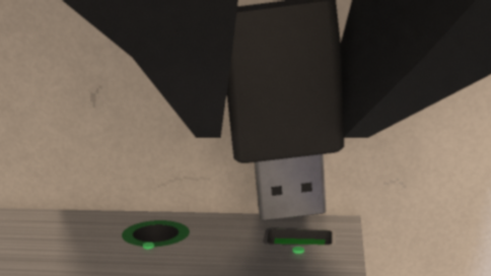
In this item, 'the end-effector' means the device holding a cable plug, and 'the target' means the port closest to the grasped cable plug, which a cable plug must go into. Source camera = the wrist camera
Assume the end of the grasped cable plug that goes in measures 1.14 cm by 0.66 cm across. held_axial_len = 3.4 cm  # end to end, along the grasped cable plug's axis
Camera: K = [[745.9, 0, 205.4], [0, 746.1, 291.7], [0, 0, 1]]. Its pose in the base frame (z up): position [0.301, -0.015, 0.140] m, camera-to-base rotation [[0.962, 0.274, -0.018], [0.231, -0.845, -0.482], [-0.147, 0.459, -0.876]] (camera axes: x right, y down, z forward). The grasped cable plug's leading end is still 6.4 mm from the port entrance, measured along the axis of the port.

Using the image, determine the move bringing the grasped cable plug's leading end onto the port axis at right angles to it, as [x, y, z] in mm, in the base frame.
[1.4, 0.4, -3.7]

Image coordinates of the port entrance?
x=299, y=236

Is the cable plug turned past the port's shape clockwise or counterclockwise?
counterclockwise

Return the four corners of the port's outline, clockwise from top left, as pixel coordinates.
x=269, y=228, x=332, y=230, x=332, y=245, x=266, y=243

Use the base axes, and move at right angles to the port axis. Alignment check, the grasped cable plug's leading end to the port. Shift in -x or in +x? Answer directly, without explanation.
+x

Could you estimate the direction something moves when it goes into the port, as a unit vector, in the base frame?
[0.27, -0.96, 0.00]

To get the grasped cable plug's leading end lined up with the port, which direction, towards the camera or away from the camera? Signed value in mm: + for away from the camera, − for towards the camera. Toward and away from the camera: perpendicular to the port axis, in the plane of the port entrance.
3.6

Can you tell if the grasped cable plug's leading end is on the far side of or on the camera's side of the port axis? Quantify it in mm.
3.6 mm to the camera's side

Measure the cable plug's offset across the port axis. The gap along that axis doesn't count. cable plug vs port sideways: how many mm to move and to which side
1.5 mm, right

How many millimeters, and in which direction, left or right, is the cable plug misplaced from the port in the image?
1.5 mm, left

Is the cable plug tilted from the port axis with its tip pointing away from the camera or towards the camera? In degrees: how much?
1° towards

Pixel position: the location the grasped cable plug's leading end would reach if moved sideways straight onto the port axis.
x=300, y=203

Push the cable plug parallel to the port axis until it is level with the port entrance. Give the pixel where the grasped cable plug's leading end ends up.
x=291, y=244

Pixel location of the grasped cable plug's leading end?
x=291, y=211

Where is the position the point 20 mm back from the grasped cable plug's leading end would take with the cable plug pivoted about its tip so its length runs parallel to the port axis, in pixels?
x=293, y=95

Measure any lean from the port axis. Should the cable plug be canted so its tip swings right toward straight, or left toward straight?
Left

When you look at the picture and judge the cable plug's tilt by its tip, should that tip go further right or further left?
The tip should go further left.

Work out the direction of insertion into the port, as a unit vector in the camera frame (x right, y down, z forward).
[0.04, 0.89, 0.46]

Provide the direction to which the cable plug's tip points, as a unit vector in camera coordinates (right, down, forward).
[0.12, 0.89, 0.44]
